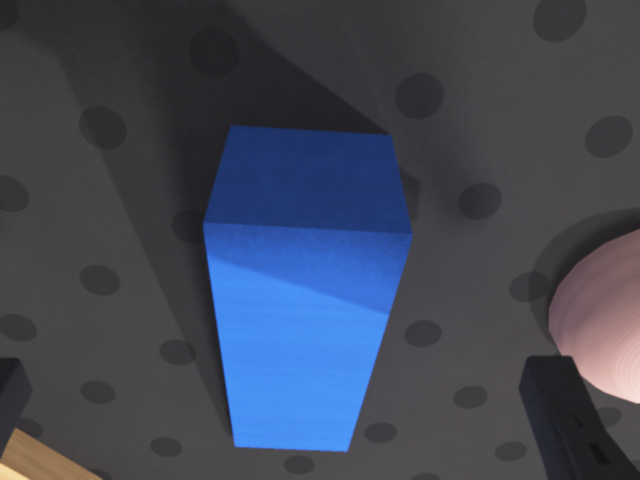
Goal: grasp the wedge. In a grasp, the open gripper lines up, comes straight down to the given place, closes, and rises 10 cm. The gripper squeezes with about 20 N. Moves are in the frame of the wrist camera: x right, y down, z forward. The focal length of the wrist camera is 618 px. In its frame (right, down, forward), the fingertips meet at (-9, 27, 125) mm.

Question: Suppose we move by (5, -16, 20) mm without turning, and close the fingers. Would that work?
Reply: Yes.

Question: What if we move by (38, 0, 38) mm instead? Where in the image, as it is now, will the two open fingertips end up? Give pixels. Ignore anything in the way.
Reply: (239, 343) and (617, 341)

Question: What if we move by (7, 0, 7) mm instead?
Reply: (75, 367) and (541, 365)
